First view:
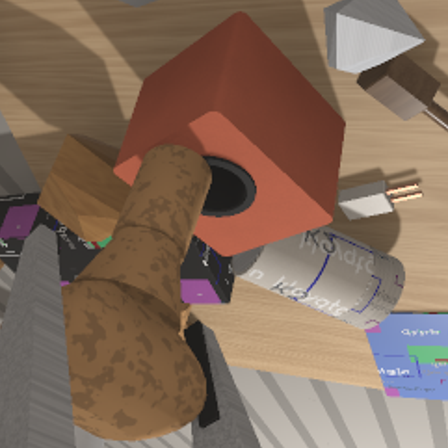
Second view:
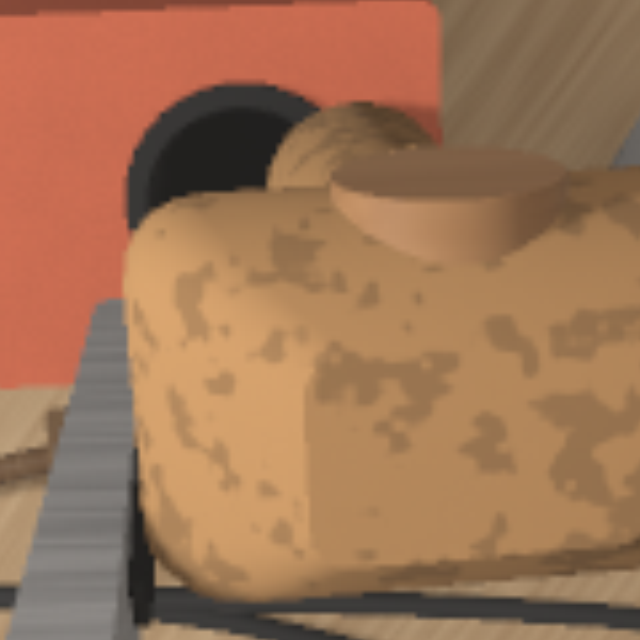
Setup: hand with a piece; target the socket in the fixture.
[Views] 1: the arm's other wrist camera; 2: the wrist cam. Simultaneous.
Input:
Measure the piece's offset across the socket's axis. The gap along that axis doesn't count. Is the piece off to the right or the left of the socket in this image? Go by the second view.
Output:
The right
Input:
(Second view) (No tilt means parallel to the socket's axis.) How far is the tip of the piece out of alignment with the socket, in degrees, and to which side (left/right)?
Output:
3.3 degrees, left
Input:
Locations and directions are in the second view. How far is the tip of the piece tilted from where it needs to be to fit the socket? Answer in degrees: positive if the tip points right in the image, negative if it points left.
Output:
-3.3°
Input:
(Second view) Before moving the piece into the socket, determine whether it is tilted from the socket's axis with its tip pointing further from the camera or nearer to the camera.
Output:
Further
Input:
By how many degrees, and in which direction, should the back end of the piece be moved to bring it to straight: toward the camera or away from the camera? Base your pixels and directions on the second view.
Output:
2.8°, away from the camera
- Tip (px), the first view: (177, 168)
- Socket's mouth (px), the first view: (210, 189)
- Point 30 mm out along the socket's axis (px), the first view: (189, 271)
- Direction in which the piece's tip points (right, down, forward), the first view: [0.34, -0.85, 0.40]
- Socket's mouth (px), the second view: (244, 202)
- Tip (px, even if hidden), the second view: (357, 191)
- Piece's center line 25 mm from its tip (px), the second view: (384, 248)
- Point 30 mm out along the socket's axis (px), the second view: (244, 289)
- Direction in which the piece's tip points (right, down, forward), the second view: [-0.12, -0.33, 0.93]
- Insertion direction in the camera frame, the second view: [-0.07, -0.38, 0.92]
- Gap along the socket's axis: 0.9 mm
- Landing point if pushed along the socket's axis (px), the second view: (356, 189)
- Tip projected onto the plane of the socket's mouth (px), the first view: (178, 166)
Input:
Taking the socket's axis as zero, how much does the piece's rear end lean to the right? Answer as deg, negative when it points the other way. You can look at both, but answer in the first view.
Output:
-4.3
